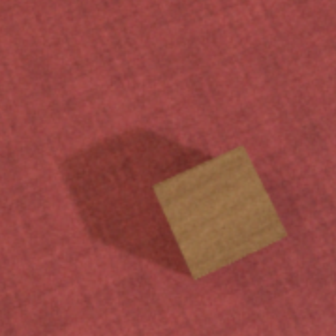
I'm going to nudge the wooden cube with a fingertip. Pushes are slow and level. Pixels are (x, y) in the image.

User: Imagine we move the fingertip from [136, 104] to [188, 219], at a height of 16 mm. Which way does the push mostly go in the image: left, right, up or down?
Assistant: down

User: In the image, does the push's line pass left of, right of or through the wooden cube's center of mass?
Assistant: Left of it

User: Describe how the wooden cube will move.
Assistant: It slides, and turns counterclockwise by about 20° (seen from above).
